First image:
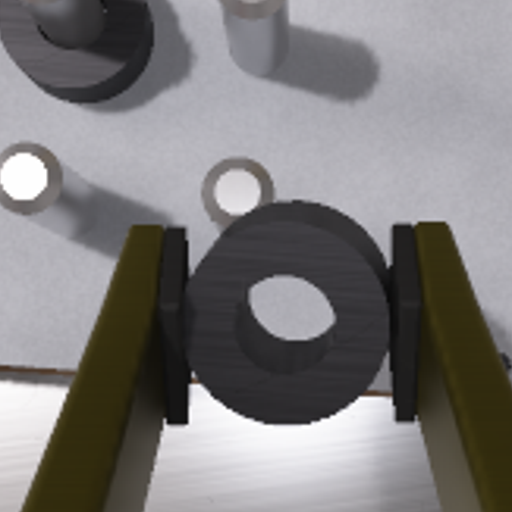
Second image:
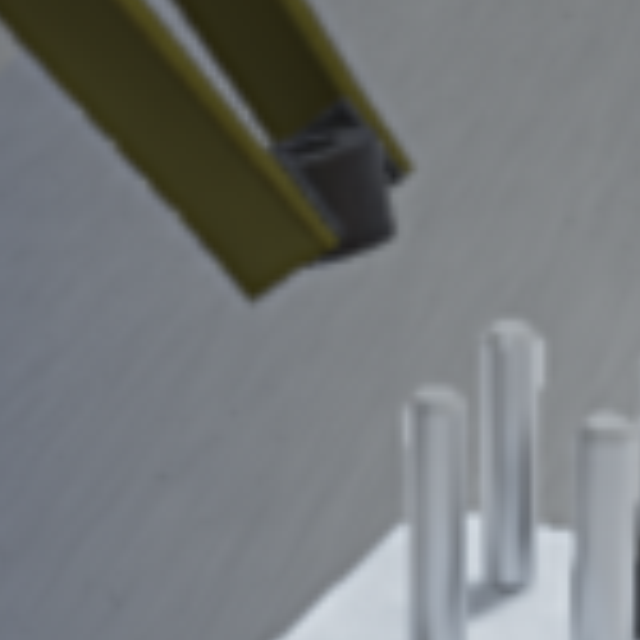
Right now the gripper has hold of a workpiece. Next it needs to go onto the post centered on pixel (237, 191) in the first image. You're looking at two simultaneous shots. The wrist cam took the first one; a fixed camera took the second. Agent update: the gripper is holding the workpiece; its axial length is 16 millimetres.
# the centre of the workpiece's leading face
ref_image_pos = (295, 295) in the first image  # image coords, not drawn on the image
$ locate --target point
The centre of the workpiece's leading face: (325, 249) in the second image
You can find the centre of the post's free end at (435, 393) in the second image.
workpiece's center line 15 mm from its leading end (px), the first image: (285, 323)
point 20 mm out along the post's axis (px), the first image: (232, 176)
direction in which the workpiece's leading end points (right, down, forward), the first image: [0.06, -0.23, 0.97]
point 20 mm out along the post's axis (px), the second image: (434, 277)
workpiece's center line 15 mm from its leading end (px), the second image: (305, 157)
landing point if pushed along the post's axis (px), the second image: (329, 400)
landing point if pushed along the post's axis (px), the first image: (295, 302)
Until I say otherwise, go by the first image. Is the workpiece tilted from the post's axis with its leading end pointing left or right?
right
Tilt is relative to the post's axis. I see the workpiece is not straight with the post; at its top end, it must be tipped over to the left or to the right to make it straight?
It must be tipped to the right.
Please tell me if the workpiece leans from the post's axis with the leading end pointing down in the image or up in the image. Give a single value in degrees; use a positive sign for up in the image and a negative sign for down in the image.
14
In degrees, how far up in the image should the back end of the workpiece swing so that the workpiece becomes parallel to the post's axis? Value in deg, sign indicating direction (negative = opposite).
14
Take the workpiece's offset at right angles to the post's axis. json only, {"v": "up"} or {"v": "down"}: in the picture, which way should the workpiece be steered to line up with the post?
{"v": "up"}
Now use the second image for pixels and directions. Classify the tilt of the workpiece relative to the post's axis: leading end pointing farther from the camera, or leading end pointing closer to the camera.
closer
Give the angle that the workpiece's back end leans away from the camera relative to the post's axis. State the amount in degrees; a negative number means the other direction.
10
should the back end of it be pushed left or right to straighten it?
right
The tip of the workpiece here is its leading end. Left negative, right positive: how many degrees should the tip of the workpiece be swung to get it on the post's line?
-11°
